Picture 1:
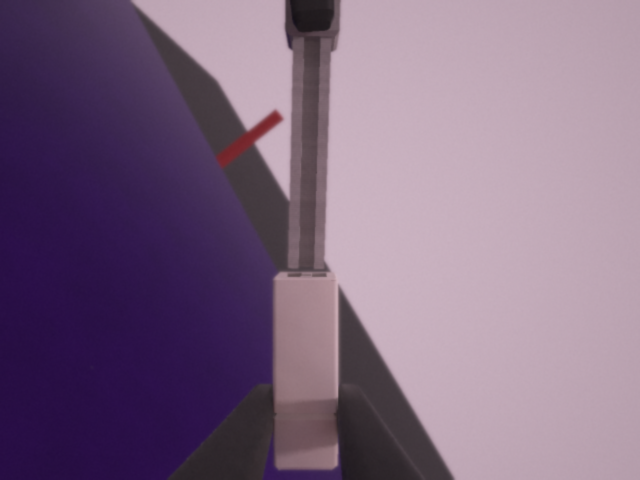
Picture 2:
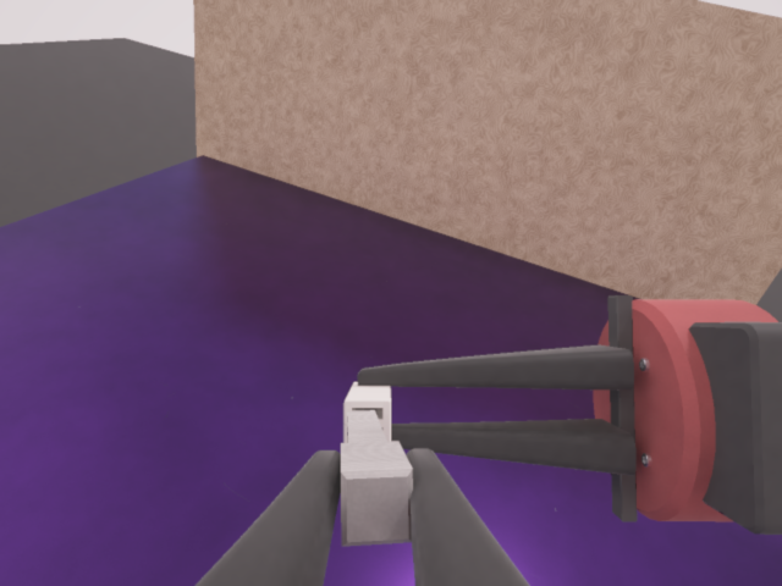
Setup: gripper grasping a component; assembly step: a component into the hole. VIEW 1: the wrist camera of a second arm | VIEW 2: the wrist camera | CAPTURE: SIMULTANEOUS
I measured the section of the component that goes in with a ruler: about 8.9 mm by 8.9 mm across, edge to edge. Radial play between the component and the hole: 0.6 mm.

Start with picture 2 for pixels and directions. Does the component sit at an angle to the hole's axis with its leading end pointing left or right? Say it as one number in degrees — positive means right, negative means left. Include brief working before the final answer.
Leading end at x=361, y=424
50 mm back along its center line: x=369, y=465
If it were straight, that would be at x=349, y=472
The difference has a component of 19.4 px right
At about 4.45 px/mm, that's 19.4 / 4.45 = 4.4 mm
Its rear end leans asin(4.4 / 50) = 5° that way, so its leading end points left
=> -5
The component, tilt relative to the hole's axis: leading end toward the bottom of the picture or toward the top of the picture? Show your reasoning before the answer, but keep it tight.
Leading end at x=361, y=424
50 mm back along its center line: x=369, y=465
If it were straight, that would be at x=349, y=472
The difference has a component of 6.6 px toward the top of the picture
At about 4.51 px/mm, that's 6.6 / 4.51 = 1.5 mm
Its rear end leans asin(1.5 / 50) = 2° that way, so its leading end points toward the bottom of the picture
=> Down
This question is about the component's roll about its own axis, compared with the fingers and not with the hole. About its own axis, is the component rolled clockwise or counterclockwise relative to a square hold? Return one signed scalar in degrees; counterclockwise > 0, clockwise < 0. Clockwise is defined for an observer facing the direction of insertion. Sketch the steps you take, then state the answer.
Across its leading end, its midline runs from x=347, y=425 to x=374, y=424
Square in the fingers, that would run from x=347, y=425 to x=374, y=424
So it's rolled about 0°
=> 0
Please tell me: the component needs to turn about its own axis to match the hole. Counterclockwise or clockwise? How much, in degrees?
Clockwise, 1°
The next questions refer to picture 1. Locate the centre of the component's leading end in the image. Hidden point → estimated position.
x=306, y=265
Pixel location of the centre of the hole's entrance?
x=306, y=274
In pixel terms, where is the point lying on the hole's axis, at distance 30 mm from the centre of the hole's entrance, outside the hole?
x=306, y=154
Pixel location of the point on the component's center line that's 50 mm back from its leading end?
x=311, y=61
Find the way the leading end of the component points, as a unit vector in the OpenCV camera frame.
[-0.03, 0.99, 0.11]
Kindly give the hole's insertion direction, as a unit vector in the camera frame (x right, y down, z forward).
[0.00, 1.00, 0.02]
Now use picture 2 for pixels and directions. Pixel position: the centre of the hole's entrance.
x=367, y=423
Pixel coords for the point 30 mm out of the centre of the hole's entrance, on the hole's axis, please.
x=363, y=447
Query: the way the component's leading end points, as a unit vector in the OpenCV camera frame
[-0.09, 0.07, 0.99]
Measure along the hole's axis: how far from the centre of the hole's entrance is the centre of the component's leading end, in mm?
2.2 mm
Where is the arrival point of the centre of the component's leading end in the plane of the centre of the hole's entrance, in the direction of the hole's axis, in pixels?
x=361, y=423
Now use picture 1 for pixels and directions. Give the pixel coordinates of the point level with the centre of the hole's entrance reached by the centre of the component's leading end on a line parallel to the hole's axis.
x=306, y=274
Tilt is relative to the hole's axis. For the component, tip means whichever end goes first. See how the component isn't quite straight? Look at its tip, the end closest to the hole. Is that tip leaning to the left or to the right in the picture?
Left
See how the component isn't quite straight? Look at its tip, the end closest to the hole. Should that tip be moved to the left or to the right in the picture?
Right
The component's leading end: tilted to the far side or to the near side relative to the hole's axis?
Far side
